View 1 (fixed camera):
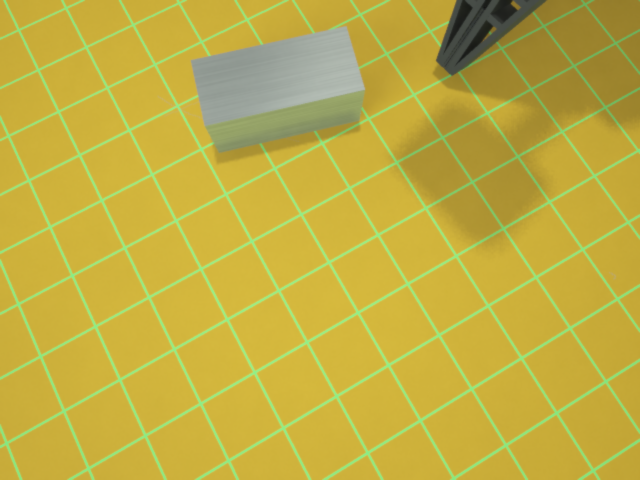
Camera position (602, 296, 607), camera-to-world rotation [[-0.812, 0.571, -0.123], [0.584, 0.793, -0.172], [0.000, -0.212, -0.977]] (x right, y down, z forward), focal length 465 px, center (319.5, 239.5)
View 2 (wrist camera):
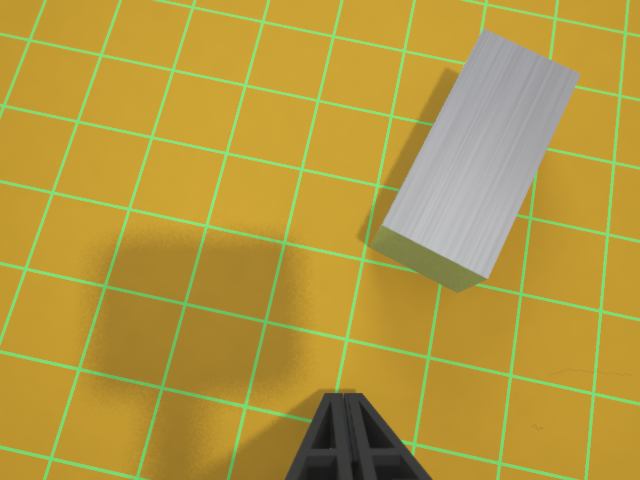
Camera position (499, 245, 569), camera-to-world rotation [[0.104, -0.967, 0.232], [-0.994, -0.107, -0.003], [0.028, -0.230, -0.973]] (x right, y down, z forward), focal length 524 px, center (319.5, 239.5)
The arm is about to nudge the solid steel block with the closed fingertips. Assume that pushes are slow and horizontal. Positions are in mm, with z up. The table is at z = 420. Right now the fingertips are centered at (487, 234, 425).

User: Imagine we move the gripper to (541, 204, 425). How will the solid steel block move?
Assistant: It slides, and turns counterclockwise by about 15° (seen from above).
